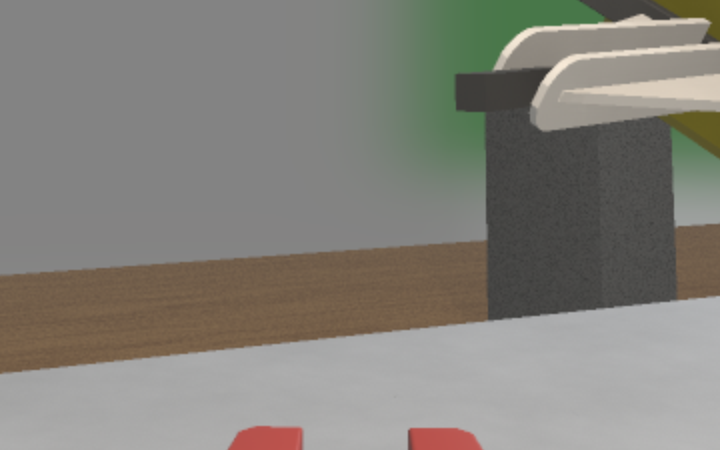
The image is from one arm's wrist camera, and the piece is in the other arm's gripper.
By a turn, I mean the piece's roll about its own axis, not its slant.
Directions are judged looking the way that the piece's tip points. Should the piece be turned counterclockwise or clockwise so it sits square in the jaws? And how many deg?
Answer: Counterclockwise, 31°
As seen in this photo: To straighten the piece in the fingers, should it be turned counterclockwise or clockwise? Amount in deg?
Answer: Clockwise, 31°
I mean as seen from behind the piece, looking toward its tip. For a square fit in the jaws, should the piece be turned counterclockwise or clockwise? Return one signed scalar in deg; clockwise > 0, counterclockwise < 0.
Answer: -31
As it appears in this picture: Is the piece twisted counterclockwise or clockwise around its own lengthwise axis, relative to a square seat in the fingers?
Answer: Counterclockwise
